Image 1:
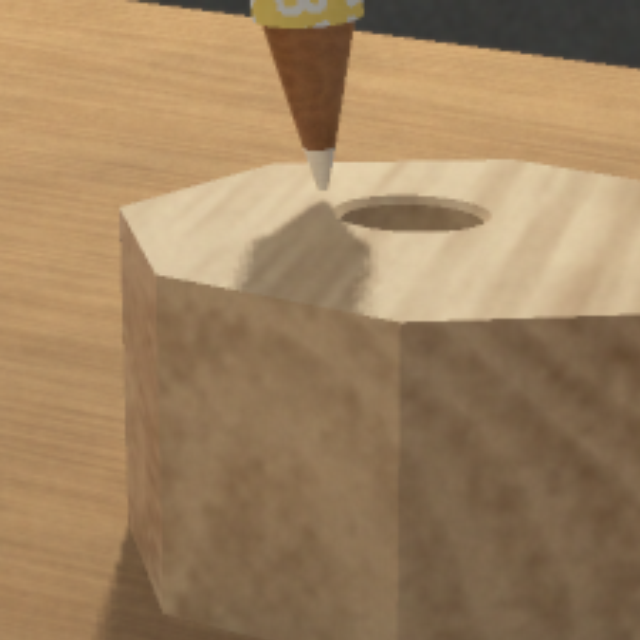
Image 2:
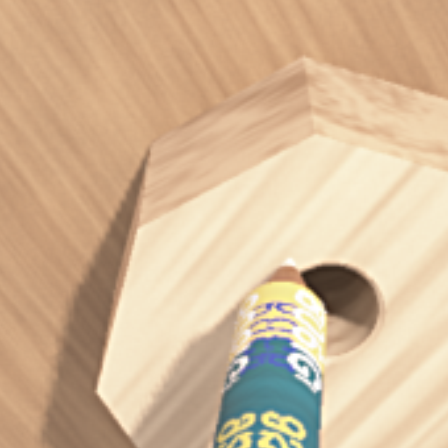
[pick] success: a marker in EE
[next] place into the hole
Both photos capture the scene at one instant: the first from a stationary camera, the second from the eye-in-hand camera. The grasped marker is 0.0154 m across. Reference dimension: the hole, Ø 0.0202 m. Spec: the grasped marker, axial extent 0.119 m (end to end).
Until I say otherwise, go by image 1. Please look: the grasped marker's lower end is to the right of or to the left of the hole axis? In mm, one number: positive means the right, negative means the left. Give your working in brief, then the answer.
Leading end at (322, 189), hole at (412, 213)
Gap along the axis ≈ 1.5 mm
Pushed straight in, it lands at (322, 199)
Its miss has a component of 89.4 px to the left
Scale that way ≈ 7.12 px/mm
Offset = 89.4 / 7.12 = 12.6 mm
=> -12.6
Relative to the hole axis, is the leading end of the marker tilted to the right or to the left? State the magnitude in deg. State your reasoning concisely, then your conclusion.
Leading end at (322, 189)
20 mm back along its center line: (310, 48)
If it were straight, that would be at (322, 47)
The difference has a component of 12.0 px to the left
At about 7.25 px/mm, that's 12.0 / 7.25 = 1.7 mm
Its rear end leans asin(1.7 / 20) = 5° that way, so its leading end points to the right
=> 5° right
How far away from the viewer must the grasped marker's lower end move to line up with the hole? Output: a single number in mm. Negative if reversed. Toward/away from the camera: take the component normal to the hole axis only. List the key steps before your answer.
Image 1: leading end at (322, 189), hole at (412, 213)
Image 2: leading end at (289, 262), hole at (328, 314)
Let g be the gap along the axis, d the offset away from image 1's camera, and s the offset to the right in image 1
s ≈ -12.6 mm
In image 1 it looks 3.0 mm out along the axis: 0.97 g + 0.23 d = 3.0
In image 2 it looks -10.7 mm out along the axis: 0.47 g - 0.7 d + 0.53 s = -10.7
Solving: g = 1.5 mm, d = 6.7 mm
=> -6.7
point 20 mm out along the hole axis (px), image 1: (413, 70)
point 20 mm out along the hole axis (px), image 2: (335, 366)
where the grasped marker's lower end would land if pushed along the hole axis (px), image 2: (288, 258)
